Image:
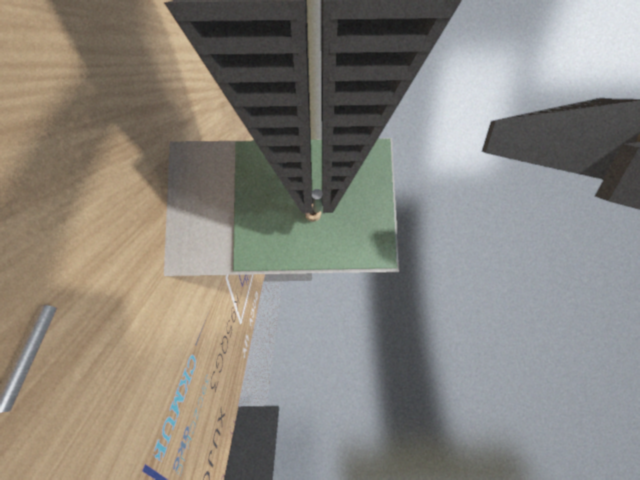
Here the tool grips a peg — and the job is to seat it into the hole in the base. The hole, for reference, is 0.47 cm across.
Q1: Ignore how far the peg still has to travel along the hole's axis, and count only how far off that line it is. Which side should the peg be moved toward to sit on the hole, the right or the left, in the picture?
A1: left
